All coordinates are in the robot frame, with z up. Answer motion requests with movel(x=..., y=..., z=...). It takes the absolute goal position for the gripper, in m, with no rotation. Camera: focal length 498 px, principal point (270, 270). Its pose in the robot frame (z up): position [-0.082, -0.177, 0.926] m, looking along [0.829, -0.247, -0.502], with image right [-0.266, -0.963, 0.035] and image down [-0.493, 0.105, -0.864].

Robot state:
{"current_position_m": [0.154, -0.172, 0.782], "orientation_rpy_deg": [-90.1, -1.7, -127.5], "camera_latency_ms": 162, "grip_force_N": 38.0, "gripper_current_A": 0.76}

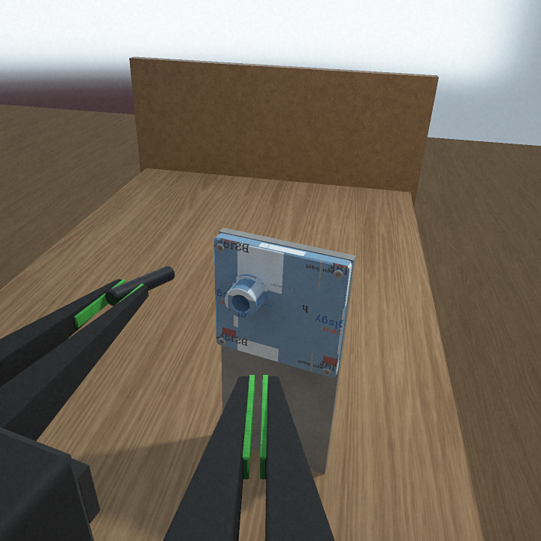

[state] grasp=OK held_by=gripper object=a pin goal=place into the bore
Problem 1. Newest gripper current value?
0.76 A
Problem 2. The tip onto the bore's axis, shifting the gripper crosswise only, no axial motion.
movel(x=0.130, y=-0.203, z=0.763)
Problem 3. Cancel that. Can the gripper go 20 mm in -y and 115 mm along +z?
movel(x=0.154, y=-0.192, z=0.897)
